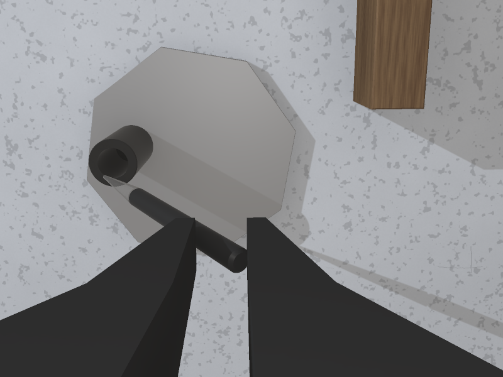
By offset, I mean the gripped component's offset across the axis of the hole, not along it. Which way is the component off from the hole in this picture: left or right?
left

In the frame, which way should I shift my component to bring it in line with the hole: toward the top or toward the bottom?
top

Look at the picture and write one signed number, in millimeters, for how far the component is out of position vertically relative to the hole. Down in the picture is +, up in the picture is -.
+5.1 mm

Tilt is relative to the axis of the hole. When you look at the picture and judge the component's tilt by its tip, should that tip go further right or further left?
The tip should go further right.

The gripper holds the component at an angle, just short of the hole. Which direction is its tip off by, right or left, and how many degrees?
Left, 34 degrees
